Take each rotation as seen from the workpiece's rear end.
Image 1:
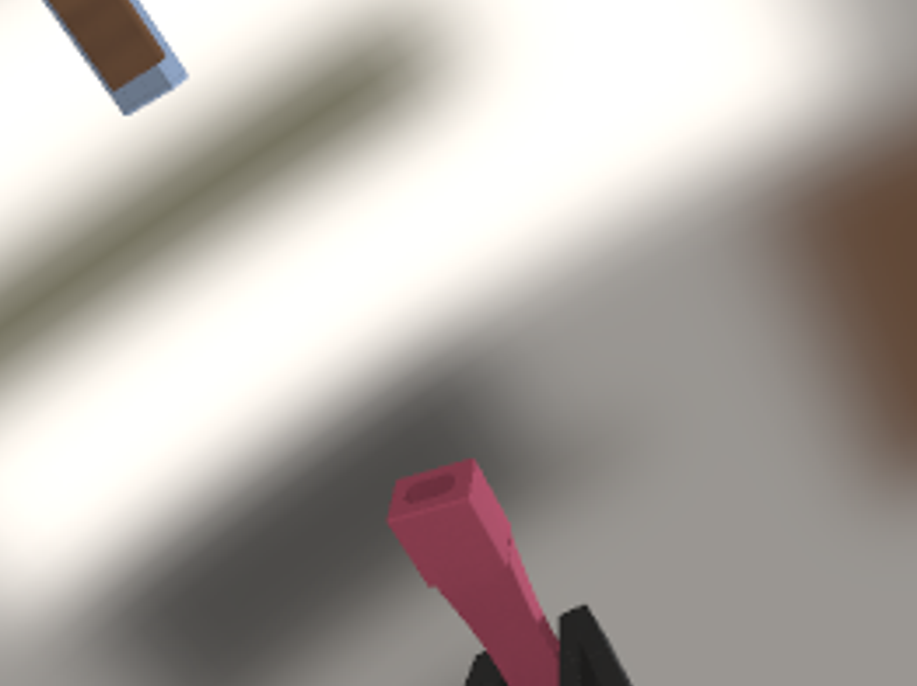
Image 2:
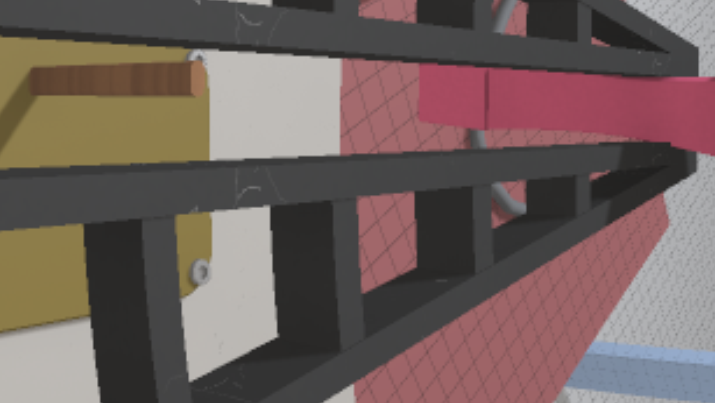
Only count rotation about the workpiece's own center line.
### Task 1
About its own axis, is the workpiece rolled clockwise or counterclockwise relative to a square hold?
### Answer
counterclockwise

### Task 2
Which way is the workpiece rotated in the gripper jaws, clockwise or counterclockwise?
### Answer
counterclockwise
